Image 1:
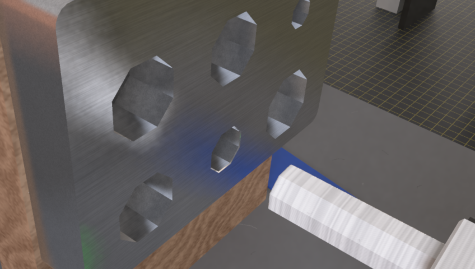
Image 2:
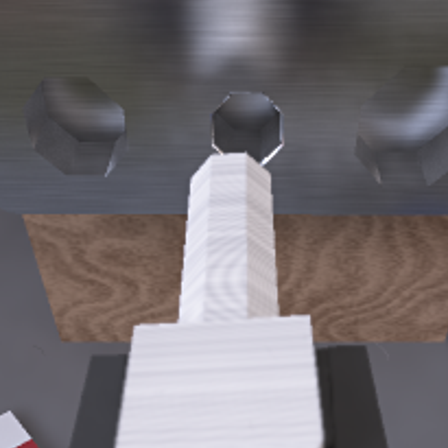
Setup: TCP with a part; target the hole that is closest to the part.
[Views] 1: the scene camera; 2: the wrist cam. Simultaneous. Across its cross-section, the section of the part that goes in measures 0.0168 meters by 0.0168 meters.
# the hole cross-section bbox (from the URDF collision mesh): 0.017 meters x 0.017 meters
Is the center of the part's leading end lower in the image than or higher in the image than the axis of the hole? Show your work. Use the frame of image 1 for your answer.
Tip at (282, 187), hole at (226, 149)
Gap along the axis ≈ 27.0 mm
Pushed straight in, it lands at (220, 154)
Its miss has a component of 6.7 px toward the bottom of the picture
Scale that way ≈ 2.73 px/mm
Offset = 6.7 / 2.73 = 2.5 mm
=> Lower
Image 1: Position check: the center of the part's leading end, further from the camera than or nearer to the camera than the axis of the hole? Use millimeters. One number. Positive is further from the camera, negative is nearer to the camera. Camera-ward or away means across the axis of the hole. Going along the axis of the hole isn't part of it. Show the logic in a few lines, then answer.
Image 1: tip at (282, 187), hole at (226, 149)
Image 2: tip at (232, 190), hole at (247, 130)
Let g be the gap along the axis, d the offset away from image 1's camera, and s the offset downward in image 1
s ≈ 2.5 mm
In image 1 it looks 23.0 mm out along the axis: 0.89 g + 0.46 d = 23.0
In image 2 it looks -3.3 mm across the axis (right is positive): 0.72 d - 0.69 s = -3.3
Solving: g = 27.0 mm, d = -2.2 mm
=> -2.2
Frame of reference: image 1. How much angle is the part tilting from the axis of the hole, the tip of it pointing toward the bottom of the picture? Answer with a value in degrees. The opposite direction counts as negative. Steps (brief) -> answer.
Tip at (282, 187)
50 mm back along its center line: (418, 261)
If it were straight, that would be at (418, 260)
The difference has a component of 1.2 px toward the bottom of the picture
At about 3.29 px/mm, that's 1.2 / 3.29 = 0.4 mm
Its back end leans asin(0.4 / 50) = 0° that way
=> 0
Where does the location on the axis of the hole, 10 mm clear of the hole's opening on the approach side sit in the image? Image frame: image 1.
(248, 161)
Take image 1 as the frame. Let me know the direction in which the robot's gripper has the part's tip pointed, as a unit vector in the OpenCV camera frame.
[-0.80, -0.41, 0.44]
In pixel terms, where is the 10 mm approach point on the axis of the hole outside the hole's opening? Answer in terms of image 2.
(247, 150)
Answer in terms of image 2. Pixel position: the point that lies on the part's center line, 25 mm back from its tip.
(231, 261)
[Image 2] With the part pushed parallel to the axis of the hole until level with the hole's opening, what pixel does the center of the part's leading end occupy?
(233, 131)
